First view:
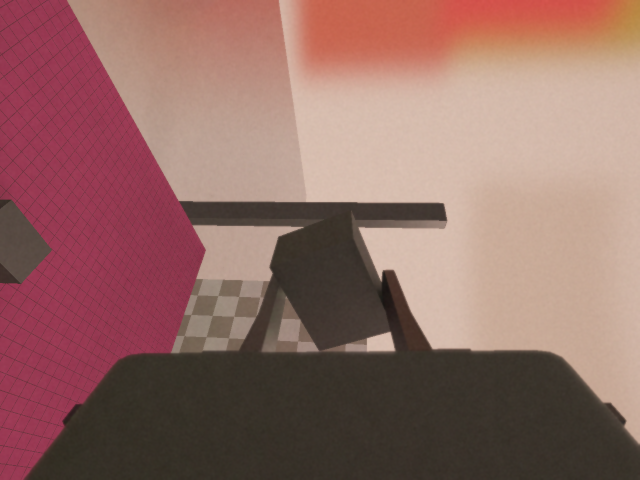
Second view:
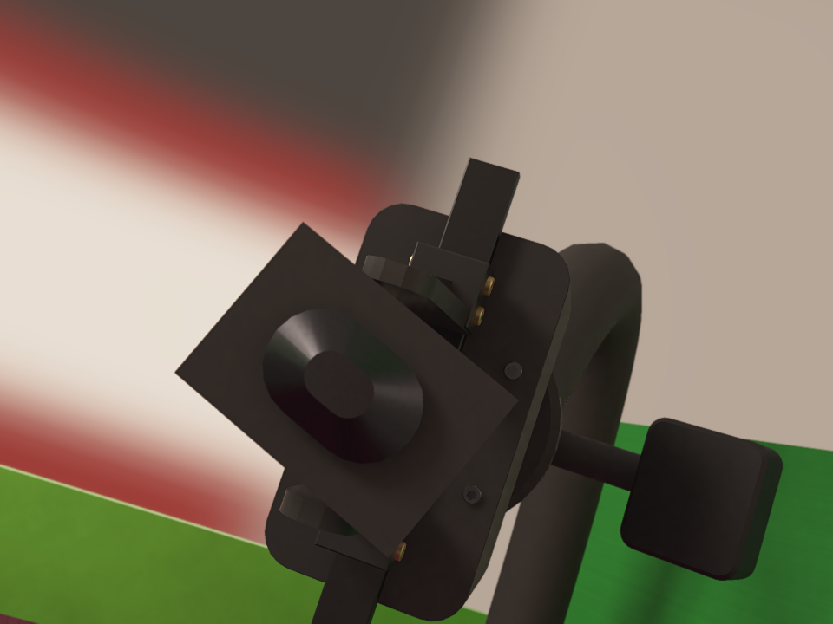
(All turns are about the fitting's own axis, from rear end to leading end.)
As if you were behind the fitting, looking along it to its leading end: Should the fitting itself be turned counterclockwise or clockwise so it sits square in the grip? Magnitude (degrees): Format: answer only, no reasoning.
clockwise, 21 degrees
